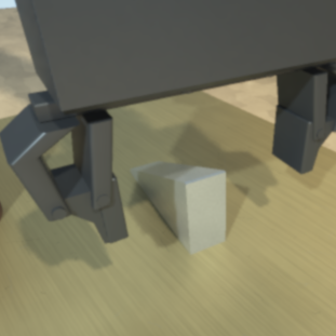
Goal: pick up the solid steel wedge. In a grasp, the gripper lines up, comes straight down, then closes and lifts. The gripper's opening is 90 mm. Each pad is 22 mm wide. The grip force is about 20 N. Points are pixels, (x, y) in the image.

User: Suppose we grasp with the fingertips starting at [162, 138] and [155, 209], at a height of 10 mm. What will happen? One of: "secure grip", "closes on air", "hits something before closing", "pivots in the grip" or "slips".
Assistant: hits something before closing
